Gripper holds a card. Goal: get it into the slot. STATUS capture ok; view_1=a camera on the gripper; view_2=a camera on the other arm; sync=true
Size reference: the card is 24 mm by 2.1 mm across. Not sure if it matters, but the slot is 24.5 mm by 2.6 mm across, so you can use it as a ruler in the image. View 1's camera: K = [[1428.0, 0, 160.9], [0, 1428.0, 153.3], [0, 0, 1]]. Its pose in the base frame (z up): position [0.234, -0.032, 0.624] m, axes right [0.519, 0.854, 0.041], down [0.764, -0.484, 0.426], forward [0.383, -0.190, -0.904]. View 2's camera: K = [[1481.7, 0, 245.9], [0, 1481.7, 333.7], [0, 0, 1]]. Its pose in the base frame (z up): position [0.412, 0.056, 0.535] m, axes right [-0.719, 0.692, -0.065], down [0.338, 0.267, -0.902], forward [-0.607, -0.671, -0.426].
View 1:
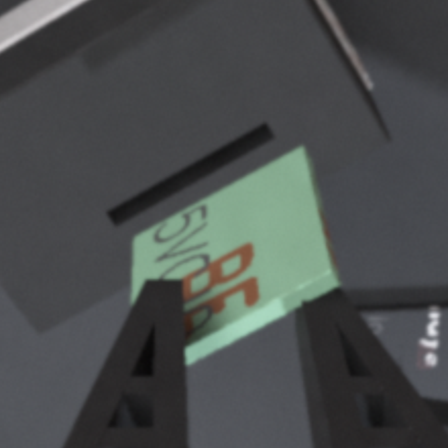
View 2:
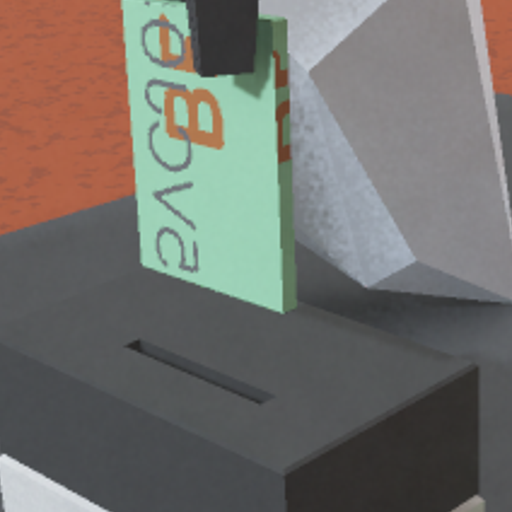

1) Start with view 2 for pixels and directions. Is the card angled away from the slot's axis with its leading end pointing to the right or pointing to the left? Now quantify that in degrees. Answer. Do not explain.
1 degree left
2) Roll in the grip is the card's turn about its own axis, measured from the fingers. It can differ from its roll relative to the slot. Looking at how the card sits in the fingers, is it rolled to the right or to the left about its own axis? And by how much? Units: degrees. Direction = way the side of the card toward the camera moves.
31 degrees right
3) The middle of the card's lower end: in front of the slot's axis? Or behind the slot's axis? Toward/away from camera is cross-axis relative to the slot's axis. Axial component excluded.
in front
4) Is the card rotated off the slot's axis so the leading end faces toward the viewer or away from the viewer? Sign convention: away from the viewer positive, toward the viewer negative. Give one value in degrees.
-3
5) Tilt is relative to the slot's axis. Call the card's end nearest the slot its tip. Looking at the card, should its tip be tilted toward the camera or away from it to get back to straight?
away
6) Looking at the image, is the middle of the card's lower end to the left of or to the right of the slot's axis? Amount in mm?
3.1 mm right
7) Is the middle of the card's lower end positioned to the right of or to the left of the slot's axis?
right
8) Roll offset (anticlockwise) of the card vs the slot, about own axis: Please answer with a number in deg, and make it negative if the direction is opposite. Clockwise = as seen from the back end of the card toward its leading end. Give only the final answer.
0
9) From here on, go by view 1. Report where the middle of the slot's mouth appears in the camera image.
(189, 175)
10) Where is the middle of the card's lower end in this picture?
(221, 198)
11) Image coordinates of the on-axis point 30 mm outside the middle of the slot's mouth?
(205, 292)
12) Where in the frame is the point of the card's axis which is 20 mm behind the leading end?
(228, 275)
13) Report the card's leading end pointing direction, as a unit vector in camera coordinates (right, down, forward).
[0.00, -0.40, 0.92]
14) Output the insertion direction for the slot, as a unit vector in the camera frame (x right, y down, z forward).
[-0.04, -0.43, 0.90]
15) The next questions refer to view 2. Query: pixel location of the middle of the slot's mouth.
(197, 370)
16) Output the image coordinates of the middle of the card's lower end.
(216, 286)
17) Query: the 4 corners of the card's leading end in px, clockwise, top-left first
(142, 266), (155, 261), (296, 309), (283, 314)
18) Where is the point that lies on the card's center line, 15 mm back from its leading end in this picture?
(208, 160)
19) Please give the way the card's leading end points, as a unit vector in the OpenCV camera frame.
[0.04, 0.92, 0.38]
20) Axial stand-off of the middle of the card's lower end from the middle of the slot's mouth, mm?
11.8 mm
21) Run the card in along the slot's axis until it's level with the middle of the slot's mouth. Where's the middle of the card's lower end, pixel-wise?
(223, 378)
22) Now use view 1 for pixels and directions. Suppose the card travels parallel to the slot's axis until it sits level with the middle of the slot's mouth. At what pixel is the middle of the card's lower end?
(214, 157)
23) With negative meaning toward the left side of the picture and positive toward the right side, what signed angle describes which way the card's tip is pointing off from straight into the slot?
+2°
